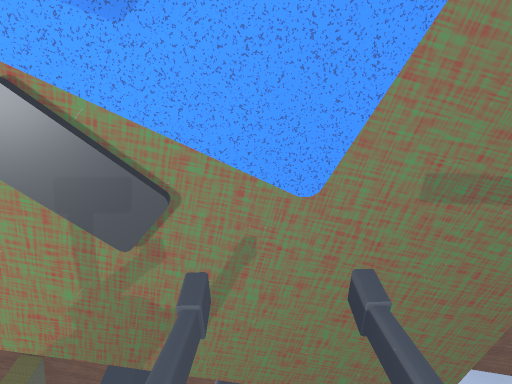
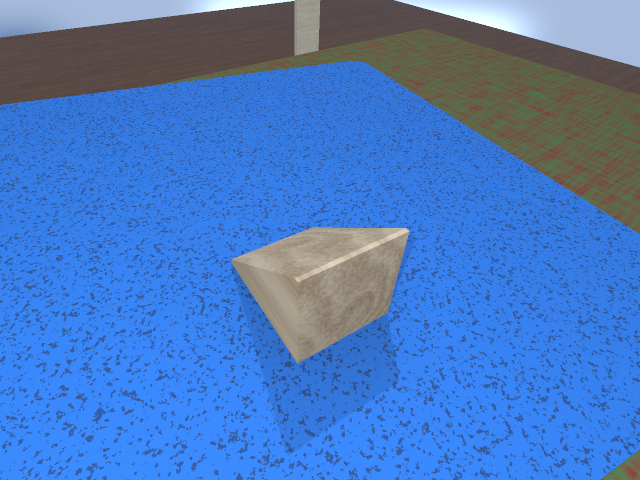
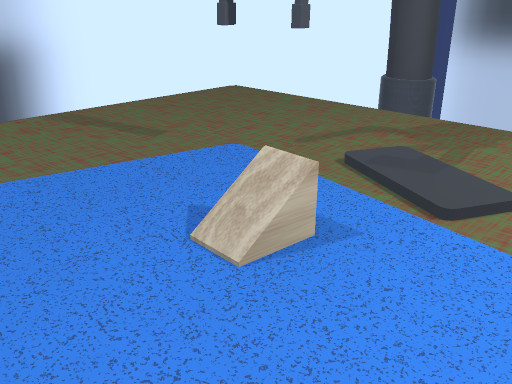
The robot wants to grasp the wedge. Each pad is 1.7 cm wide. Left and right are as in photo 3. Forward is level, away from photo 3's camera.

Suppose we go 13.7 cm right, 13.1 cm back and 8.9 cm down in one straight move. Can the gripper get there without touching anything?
Yes.
